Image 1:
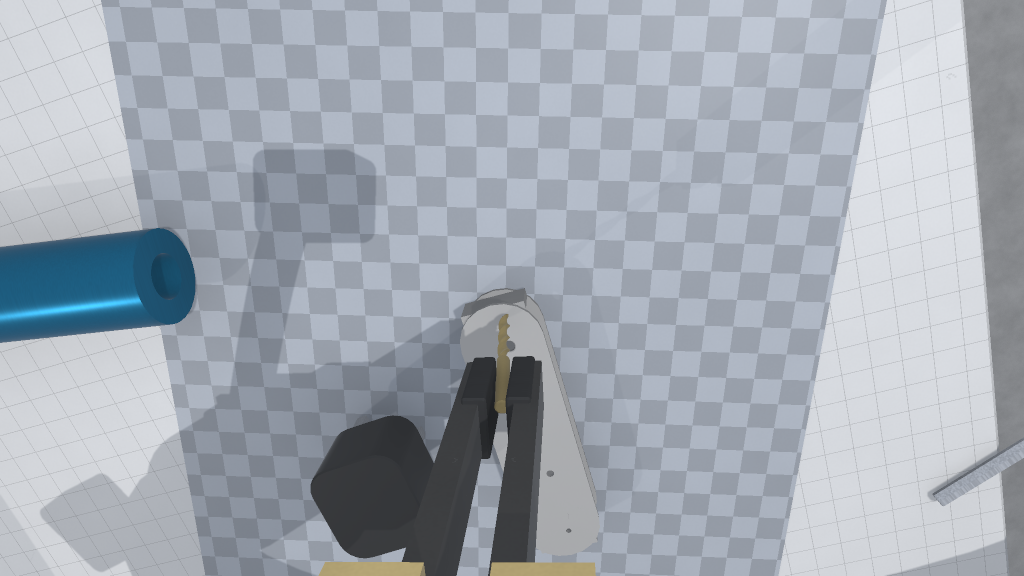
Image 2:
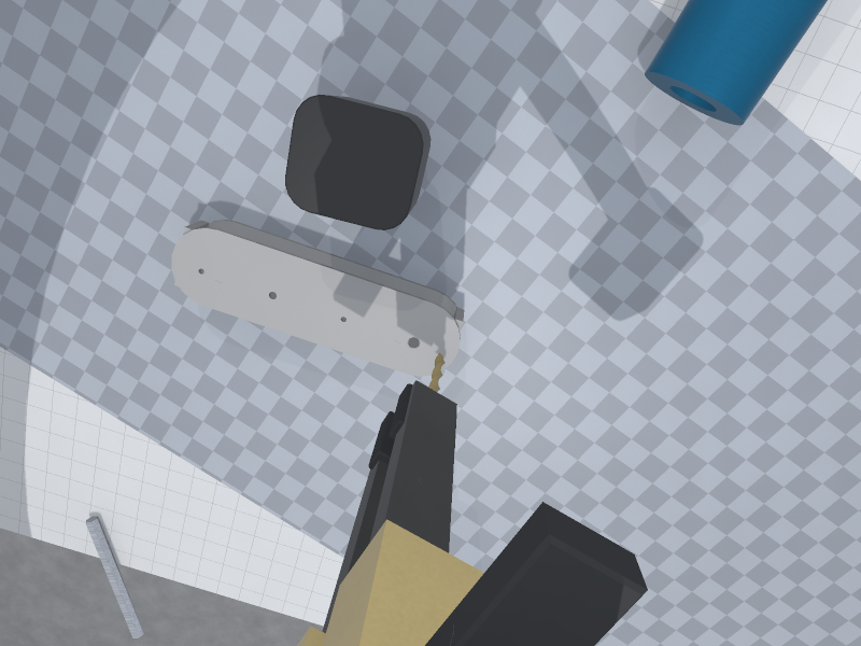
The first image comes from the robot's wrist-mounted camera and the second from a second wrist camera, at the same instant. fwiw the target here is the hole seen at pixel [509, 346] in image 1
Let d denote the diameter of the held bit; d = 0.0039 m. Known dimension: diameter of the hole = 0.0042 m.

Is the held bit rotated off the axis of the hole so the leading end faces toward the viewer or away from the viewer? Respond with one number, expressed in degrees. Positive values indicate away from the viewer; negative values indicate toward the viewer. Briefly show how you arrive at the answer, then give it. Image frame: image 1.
Leading end at (504, 318)
50 mm back along its center line: (502, 386)
If it were straight, that would be at (493, 386)
The difference has a component of 1.5 px toward the viewer
At about 3.3 px/mm, that's 1.5 / 3.3 = 0.5 mm
Its rear end leans asin(0.5 / 50) = 1° that way, so its leading end points away from the viewer
Final answer: +1
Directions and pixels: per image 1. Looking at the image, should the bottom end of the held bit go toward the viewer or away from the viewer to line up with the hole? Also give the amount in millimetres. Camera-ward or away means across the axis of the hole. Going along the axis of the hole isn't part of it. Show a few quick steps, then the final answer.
Image 1: leading end at (504, 318), hole at (509, 346)
Image 2: leading end at (440, 357), hole at (413, 343)
Let g be the gap along the axis, d the offset away from image 1's camera, and s the offset to the right in image 1
s ≈ -3.1 mm
In image 1 it looks -9.6 mm out along the axis: 0.42 g + 0.91 d + 0.02 s = -9.6
In image 2 it looks 2.4 mm out along the axis: 0.39 g - 0.42 d + 0.82 s = 2.4
Solving: g = 0.9 mm, d = -10.9 mm
Final answer: 10.9 mm away
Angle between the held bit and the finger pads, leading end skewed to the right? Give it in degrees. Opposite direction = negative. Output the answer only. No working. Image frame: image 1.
-5
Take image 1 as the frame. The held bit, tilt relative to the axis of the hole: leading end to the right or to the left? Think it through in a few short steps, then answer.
Leading end at (504, 318)
50 mm back along its center line: (502, 386)
If it were straight, that would be at (493, 386)
The difference has a component of 9.2 px to the right
At about 3.69 px/mm, that's 9.2 / 3.69 = 2.5 mm
Its rear end leans asin(2.5 / 50) = 3° that way, so its leading end points to the left
Final answer: Left
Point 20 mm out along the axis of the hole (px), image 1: (506, 372)
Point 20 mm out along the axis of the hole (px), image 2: (407, 365)
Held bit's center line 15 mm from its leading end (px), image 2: (436, 376)
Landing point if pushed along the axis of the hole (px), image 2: (441, 356)
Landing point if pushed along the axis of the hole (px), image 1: (504, 316)
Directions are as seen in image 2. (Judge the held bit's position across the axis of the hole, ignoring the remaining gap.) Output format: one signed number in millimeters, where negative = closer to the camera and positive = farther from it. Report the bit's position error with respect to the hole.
2.9
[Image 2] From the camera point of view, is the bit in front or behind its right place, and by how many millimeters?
Behind, 2.9 mm
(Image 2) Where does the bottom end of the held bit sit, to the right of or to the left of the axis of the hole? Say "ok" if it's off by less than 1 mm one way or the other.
Right
